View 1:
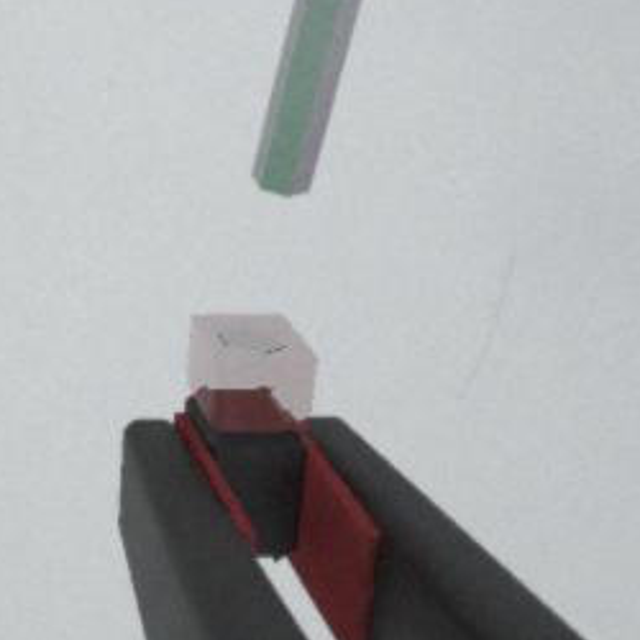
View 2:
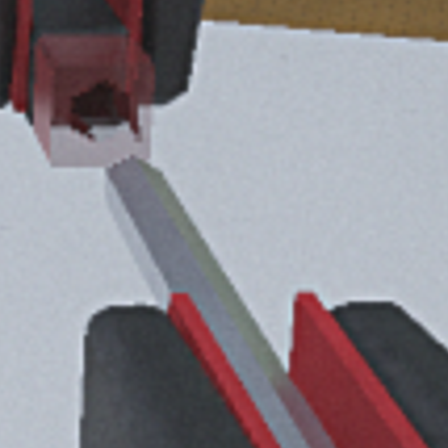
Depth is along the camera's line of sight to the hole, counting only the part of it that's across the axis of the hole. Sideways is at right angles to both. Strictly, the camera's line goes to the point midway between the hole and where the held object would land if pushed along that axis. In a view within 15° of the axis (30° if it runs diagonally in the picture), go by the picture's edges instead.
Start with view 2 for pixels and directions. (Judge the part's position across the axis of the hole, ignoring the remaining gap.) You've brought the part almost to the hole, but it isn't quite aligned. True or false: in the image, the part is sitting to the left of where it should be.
True
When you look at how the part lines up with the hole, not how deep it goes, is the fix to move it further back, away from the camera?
Yes
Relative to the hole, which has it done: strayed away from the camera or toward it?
toward
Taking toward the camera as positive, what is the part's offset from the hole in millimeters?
0.8 mm
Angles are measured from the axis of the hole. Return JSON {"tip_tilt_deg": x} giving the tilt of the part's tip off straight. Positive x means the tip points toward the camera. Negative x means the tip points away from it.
{"tip_tilt_deg": -10}
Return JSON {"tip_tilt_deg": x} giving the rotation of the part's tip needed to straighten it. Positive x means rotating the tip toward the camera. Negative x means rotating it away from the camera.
{"tip_tilt_deg": 10}
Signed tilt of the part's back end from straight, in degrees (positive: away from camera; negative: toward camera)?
-10°
